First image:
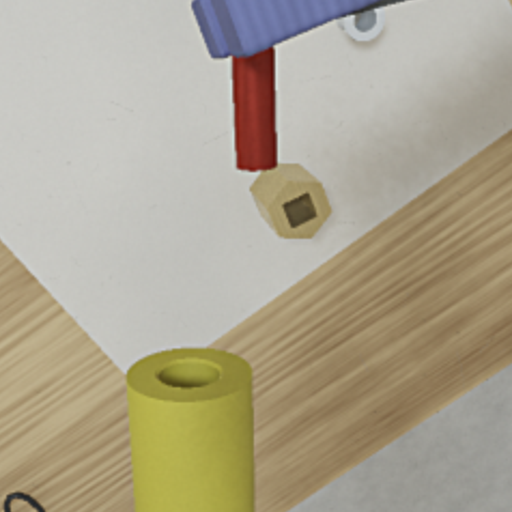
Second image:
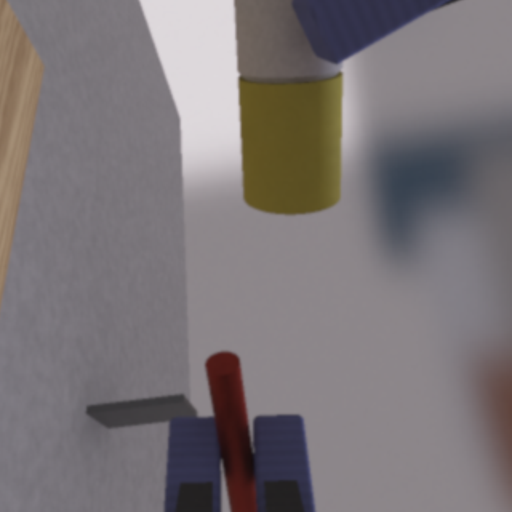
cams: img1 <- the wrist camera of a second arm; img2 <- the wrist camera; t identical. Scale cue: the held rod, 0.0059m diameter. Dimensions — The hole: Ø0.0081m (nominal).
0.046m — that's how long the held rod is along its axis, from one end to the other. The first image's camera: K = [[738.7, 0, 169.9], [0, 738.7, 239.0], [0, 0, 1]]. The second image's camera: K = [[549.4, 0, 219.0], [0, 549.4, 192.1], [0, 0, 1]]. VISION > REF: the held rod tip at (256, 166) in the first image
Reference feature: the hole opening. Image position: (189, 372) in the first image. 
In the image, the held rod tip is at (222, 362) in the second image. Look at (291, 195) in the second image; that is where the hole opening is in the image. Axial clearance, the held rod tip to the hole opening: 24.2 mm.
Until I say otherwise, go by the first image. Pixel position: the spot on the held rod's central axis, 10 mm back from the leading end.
(254, 94)
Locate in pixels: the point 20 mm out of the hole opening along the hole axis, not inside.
(182, 223)
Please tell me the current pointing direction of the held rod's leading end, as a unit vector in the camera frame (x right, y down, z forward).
[0.07, 0.94, 0.32]
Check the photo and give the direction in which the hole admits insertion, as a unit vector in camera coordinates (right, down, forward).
[0.05, 0.97, 0.25]
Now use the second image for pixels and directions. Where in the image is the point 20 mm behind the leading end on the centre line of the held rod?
(236, 451)
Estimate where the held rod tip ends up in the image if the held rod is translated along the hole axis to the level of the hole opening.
(213, 230)
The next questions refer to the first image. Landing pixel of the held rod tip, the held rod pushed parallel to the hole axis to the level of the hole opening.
(259, 327)
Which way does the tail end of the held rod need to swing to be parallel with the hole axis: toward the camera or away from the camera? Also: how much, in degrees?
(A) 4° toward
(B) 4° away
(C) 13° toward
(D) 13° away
B
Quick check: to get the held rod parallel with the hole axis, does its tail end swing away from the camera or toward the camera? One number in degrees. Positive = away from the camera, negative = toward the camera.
4
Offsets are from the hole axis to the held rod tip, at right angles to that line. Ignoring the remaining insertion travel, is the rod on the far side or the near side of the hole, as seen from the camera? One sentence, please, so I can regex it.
It is on the far side.
